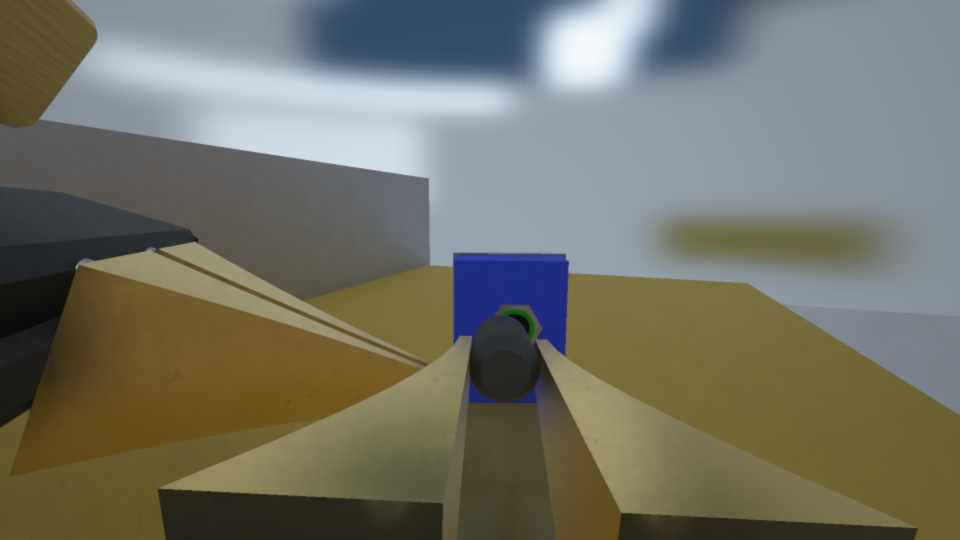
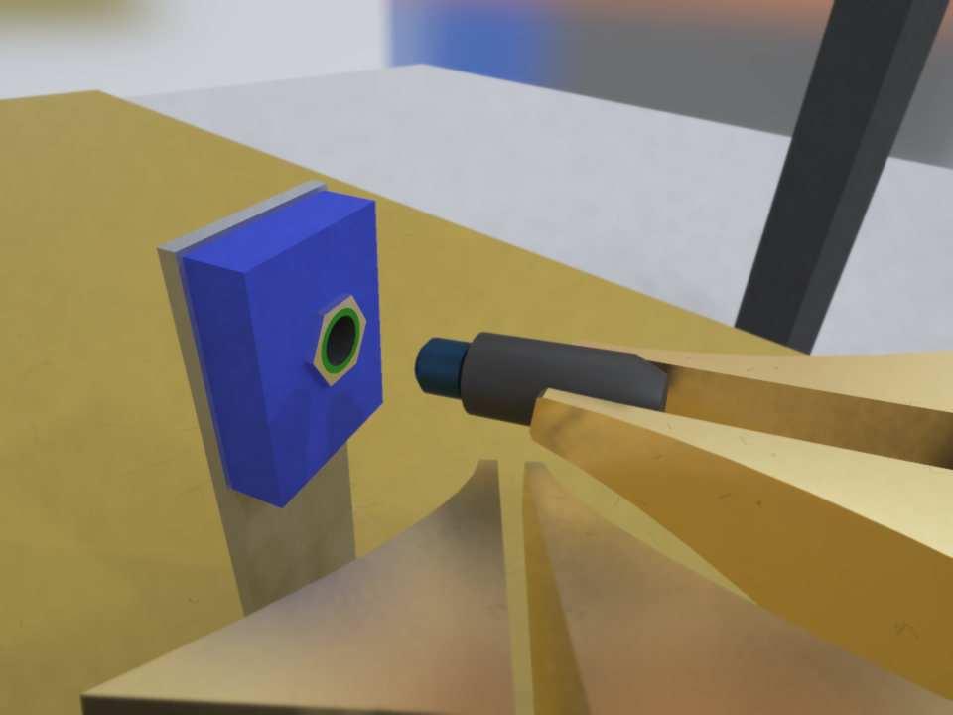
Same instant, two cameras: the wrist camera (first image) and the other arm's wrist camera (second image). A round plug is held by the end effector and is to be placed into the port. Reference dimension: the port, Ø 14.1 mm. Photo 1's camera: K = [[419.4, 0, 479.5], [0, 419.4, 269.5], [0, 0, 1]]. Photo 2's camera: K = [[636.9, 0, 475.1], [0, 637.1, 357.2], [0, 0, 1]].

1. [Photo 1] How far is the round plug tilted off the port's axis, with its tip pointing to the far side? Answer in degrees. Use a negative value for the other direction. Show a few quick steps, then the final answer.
If it were straight, the round plug would be seen about 17° from end-on
It's seen about 10° from end-on
Its tail end leans 17 - 10 = 7° to the near side, so its tip points to the far side
Answer: +7
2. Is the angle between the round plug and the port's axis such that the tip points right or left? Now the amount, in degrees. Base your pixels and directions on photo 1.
Left, 1 degree
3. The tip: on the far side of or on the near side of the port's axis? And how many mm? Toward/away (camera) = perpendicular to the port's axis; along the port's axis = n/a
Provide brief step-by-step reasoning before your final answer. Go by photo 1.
Photo 1: tip at (500, 335), port at (514, 328)
Photo 2: tip at (424, 364), port at (341, 341)
Let g be the gap along the axis, d the offset away from photo 1's camera, and s the offset to the right in photo 1
s ≈ -6.4 mm
In photo 1 it looks 1.4 mm out along the axis: 0.29 g + 0.96 d + 0.06 s = 1.4
In photo 2 it looks 20.0 mm out along the axis: 0.87 g + 0.35 d + 0.35 s = 20.0
Solving: g = 28.2 mm, d = -6.7 mm
Answer: Near side, 6.7 mm
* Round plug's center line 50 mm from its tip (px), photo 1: (504, 369)
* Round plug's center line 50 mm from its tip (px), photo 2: (636, 400)
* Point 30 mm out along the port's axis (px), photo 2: (443, 370)
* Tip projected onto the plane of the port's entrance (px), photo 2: (323, 335)
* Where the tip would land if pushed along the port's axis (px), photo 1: (498, 316)
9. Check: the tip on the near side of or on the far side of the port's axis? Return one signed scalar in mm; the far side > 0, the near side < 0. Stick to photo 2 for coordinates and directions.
-9.3
